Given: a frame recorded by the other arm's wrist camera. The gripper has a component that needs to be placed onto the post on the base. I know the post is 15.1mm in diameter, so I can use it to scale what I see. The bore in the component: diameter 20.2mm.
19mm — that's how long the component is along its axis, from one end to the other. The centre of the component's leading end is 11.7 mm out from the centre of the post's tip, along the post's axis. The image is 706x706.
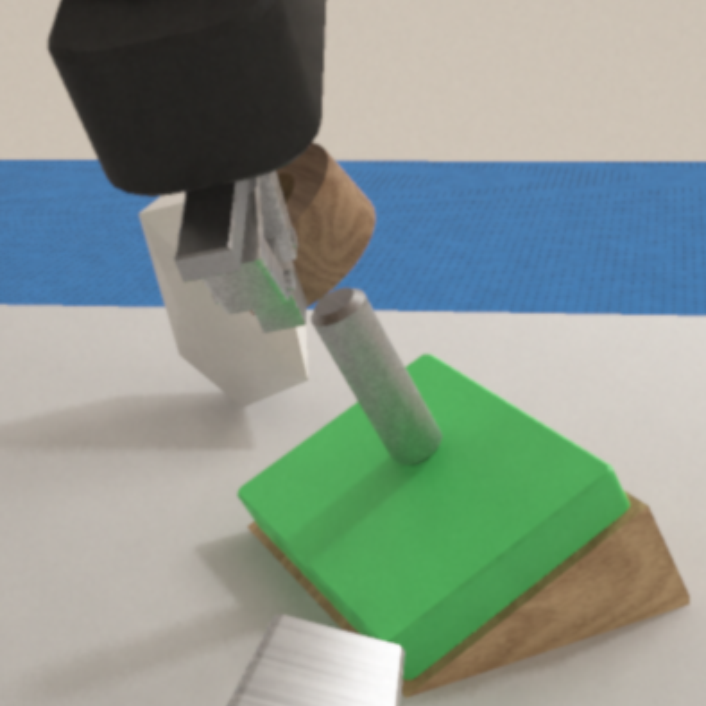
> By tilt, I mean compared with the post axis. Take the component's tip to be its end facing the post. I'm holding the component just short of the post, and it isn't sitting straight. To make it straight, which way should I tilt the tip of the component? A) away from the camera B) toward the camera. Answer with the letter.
B
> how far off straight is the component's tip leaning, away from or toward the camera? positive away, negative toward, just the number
+4°
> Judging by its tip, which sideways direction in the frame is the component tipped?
Right
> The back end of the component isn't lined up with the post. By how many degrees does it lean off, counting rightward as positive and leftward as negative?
-12°
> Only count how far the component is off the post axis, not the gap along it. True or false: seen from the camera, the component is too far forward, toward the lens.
False
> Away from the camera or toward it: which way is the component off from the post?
away
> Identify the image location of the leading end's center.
(310, 257)
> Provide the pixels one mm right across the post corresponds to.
4.0
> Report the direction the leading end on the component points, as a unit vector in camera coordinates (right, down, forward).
[0.54, 0.56, 0.63]
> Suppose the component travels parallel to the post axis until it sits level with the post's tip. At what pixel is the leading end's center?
(332, 295)
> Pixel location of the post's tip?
(333, 301)
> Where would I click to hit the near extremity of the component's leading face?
(331, 291)
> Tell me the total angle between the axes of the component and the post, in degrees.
13 deg
